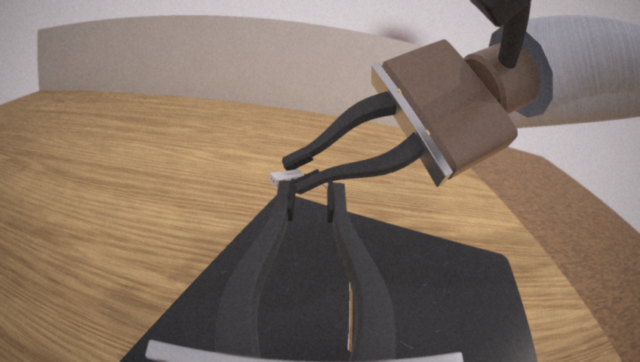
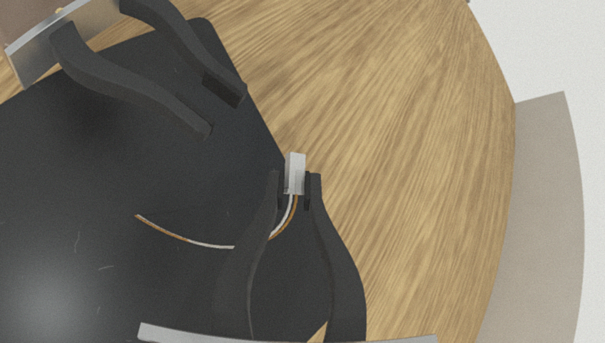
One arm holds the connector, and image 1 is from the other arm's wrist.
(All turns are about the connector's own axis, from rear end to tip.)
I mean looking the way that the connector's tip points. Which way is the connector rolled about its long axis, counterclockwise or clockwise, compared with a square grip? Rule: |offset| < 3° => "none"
clockwise

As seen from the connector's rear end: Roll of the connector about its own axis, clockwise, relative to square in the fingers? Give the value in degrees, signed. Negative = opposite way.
+30

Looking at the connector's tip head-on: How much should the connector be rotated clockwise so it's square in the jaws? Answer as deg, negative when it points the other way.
+30

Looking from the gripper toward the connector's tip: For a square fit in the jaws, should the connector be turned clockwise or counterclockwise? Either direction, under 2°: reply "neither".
counterclockwise
